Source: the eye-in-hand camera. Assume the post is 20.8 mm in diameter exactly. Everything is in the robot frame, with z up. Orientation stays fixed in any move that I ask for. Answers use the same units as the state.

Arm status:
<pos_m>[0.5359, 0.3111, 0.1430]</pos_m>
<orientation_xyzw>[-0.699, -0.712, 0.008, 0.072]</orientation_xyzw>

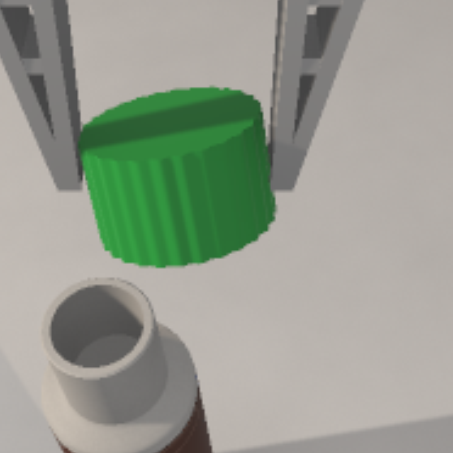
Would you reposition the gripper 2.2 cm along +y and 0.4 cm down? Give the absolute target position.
[0.5359, 0.3331, 0.1390]
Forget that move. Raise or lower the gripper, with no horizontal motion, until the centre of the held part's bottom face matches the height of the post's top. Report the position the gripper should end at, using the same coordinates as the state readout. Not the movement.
[0.5359, 0.3111, 0.1109]
